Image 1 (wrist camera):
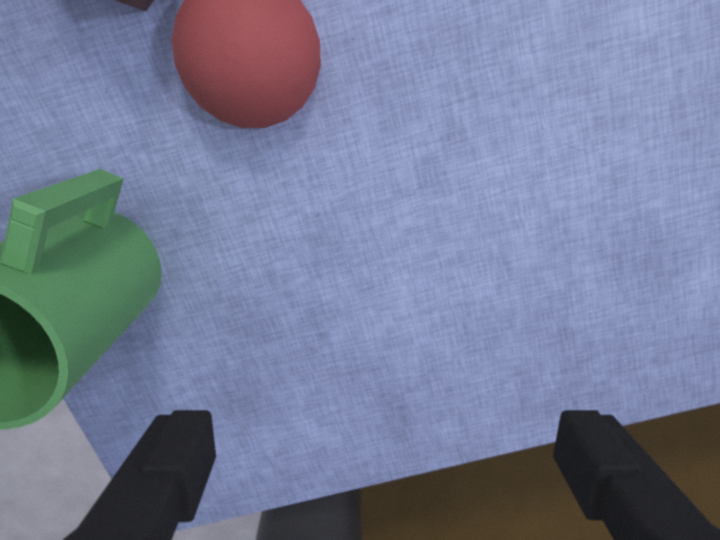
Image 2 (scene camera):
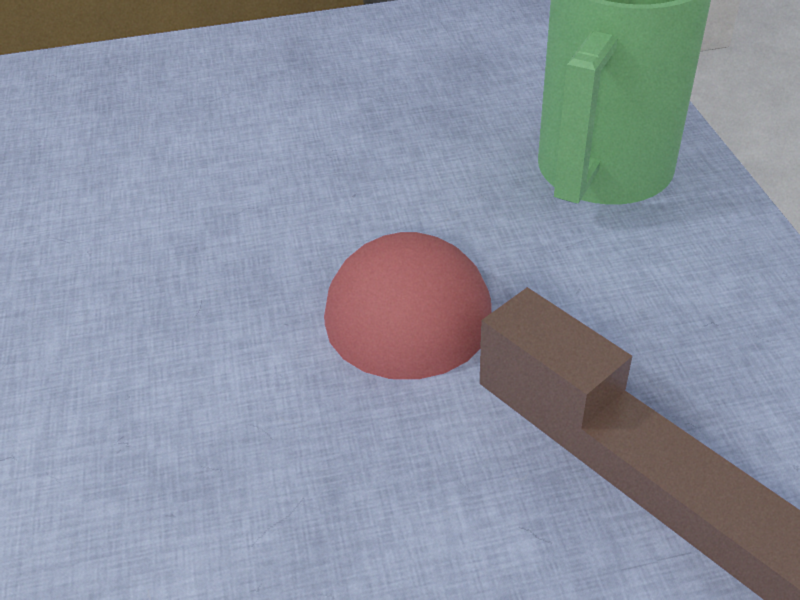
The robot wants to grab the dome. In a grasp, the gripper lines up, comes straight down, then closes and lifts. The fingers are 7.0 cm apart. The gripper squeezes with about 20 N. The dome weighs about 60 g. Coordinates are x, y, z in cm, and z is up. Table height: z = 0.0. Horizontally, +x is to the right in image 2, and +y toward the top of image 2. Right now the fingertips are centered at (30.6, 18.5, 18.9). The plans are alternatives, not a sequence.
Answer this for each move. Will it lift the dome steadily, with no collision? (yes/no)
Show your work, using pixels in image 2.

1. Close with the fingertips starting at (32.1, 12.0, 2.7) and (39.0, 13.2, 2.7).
Open fingertips: (319, 241) and (477, 217)
Their height above the table: 2.7 cm
Way in: clear.
The fingers overlap it by 0.2 cm from their tips.
They only catch its edge, so the first finger pushes it aside.
Answer: no

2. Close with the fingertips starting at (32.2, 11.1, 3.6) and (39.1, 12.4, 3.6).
Open fingertips: (318, 238) and (482, 214)
Their height above the table: 3.6 cm
Way in: clear.
Between the pads: nothing. They close 0.2 cm short of it.
Answer: no
